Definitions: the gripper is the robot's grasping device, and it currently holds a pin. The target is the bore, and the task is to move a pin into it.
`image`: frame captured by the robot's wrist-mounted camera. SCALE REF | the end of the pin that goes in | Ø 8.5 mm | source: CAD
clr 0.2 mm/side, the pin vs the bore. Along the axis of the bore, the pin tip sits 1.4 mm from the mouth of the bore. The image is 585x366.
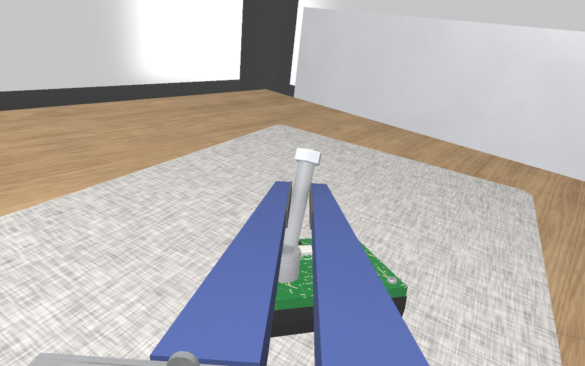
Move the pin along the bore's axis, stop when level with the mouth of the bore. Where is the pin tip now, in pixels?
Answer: (289, 246)

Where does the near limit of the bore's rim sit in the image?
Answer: (284, 253)

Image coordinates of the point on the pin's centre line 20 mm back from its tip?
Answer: (297, 204)

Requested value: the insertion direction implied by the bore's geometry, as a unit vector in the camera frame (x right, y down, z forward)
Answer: [-0.06, 0.97, 0.25]

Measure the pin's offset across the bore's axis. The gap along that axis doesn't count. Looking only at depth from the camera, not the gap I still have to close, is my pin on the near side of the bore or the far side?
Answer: It's on the far side.

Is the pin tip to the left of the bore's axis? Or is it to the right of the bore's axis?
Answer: right

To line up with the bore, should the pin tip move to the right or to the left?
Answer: left

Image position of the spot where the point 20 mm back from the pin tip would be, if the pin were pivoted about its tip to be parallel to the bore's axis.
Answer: (291, 206)

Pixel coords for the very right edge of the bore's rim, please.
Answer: (294, 250)

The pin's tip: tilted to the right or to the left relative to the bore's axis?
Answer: left

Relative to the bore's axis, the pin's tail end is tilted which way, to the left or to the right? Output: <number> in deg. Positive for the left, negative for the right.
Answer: -9

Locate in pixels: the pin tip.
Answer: (289, 244)

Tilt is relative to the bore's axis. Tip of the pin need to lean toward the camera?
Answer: No

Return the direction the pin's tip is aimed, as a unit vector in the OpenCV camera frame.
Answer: [-0.21, 0.98, -0.02]

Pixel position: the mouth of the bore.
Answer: (285, 249)

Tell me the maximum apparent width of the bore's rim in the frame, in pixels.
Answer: 18

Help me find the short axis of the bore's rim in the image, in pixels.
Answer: 8

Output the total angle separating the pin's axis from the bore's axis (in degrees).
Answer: 18
